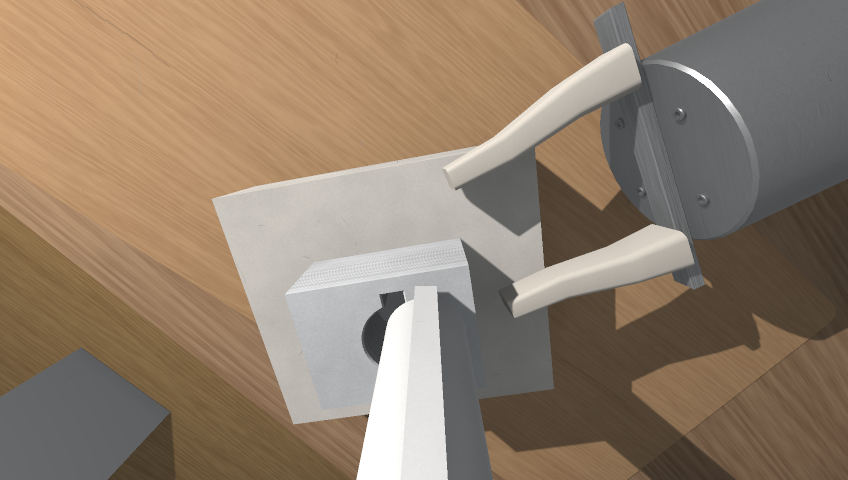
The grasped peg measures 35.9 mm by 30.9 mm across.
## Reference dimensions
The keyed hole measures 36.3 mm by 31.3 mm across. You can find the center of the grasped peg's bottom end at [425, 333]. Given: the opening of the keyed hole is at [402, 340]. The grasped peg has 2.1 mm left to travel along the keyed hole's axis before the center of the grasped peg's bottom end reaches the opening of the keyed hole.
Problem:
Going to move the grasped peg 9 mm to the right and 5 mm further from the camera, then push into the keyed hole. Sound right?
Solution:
Not yet. That move goes the wrong way. Swing the grasped peg's rear end 2° nearer to the camera, pivoting on its tip. Roll it 10° anticlockwise, as seen from its rear end. Shift the grasped peg 9 mm to the left and 5 mm further from the camera. Then push it straight in.

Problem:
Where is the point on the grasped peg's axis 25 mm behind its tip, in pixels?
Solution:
[425, 379]

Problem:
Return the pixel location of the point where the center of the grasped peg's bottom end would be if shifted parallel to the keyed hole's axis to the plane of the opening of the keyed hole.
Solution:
[425, 330]

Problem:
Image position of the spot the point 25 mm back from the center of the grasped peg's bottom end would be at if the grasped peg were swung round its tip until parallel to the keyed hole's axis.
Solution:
[425, 376]
